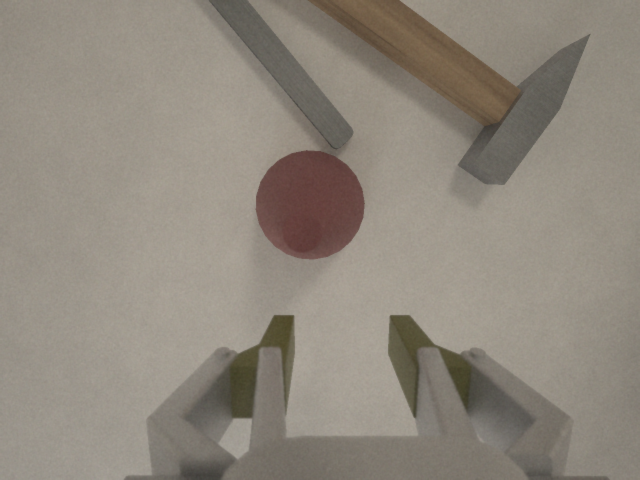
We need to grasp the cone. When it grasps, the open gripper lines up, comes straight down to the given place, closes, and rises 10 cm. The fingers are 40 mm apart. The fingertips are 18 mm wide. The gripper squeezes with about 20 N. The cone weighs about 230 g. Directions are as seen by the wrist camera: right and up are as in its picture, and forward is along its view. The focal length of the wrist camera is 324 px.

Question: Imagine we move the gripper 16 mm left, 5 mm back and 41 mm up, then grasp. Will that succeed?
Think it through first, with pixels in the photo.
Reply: Open fingertips: (253, 237) and (351, 237)
Their height above the table: 114 mm
Way in: clear.
The fingers overlap it by 5 mm from their tips.
Width at the pads: 17 mm
Once gripped, the pads press on it about 15° from head-on.
Weight: about 230 g
Center of mass: (308, 211), 1 mm horizontally from the middle of where it's gripped
The pads can hold that.
Answer: Yes.

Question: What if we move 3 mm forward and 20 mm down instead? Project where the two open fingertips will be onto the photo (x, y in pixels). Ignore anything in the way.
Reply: (295, 377) and (387, 377)

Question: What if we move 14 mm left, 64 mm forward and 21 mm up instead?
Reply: (279, 271) and (343, 271)

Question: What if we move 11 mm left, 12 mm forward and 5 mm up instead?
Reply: (272, 316) and (358, 316)

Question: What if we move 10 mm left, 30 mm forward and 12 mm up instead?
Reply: (280, 293) and (357, 294)
